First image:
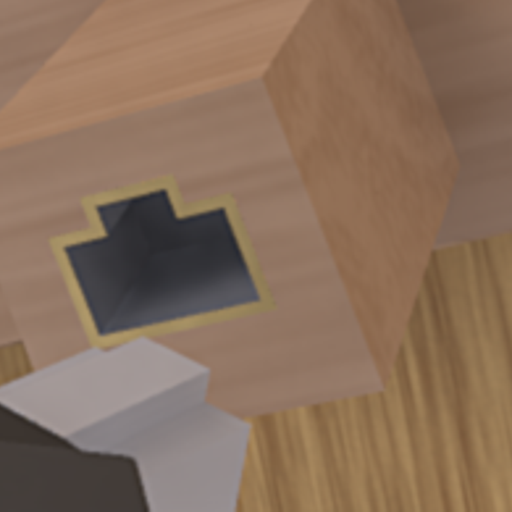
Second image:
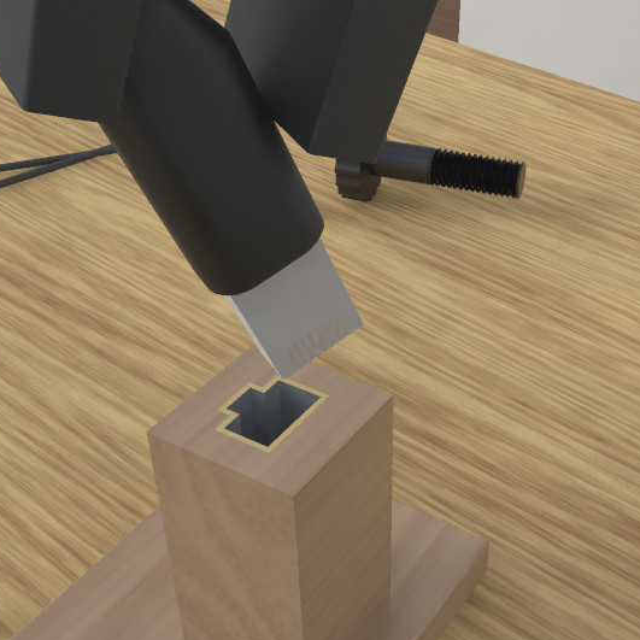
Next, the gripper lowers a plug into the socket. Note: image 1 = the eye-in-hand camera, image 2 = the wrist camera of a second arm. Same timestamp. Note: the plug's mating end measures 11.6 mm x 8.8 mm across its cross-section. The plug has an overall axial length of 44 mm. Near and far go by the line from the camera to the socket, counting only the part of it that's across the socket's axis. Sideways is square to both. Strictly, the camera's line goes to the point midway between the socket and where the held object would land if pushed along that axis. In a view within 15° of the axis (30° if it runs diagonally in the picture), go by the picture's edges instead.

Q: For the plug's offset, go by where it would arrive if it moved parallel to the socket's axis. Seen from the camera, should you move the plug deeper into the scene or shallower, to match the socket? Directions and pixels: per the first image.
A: Shallower
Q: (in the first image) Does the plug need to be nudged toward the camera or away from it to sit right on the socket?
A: Toward it
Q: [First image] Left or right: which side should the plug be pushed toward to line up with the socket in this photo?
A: left
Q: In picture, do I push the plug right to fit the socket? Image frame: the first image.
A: No
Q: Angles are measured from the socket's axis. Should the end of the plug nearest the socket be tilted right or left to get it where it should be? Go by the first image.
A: left
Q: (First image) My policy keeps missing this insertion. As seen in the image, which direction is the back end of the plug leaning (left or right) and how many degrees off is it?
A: Left, 21 degrees
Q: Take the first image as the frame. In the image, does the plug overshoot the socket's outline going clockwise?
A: Yes.
